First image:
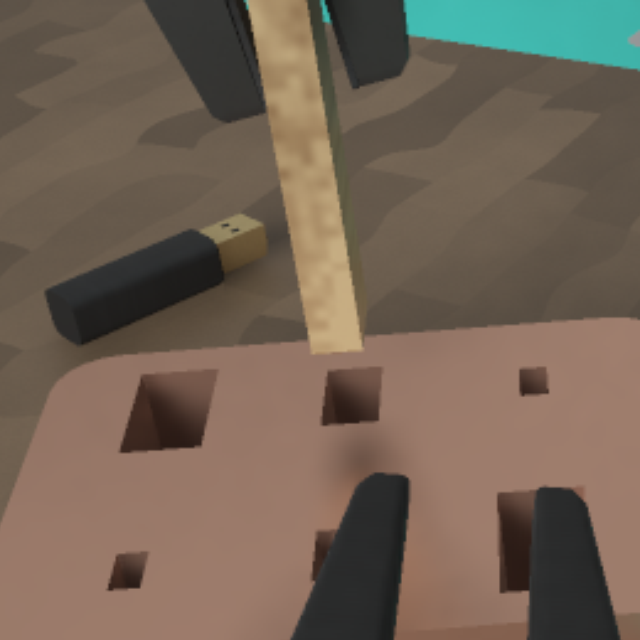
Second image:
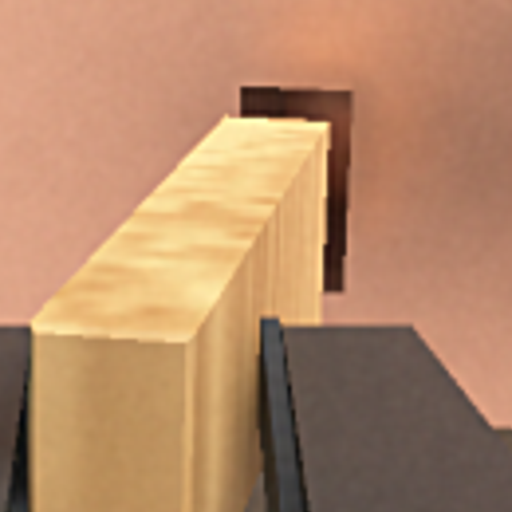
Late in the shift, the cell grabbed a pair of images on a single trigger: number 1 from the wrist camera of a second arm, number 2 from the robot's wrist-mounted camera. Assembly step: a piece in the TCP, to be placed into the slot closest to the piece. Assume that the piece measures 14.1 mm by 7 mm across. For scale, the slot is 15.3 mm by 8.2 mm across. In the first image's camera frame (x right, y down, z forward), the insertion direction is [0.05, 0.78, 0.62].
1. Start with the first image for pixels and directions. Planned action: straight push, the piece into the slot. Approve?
Yes. It's lined up and straight, so push it straight in.
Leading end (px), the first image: (340,329)
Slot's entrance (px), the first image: (352,395)
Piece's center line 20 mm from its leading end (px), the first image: (318,197)
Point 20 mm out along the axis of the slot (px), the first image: (331,271)
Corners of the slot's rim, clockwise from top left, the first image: (327,370), (382,366), (378,421), (320,425)
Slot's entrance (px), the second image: (292,190)
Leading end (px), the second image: (274,220)
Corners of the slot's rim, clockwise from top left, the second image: (240,85), (352,91), (343,294), (234,287)
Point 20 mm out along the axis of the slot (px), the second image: (254,251)
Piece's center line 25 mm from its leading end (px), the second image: (215,314)
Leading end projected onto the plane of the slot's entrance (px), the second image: (293,189)
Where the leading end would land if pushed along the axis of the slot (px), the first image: (352,395)
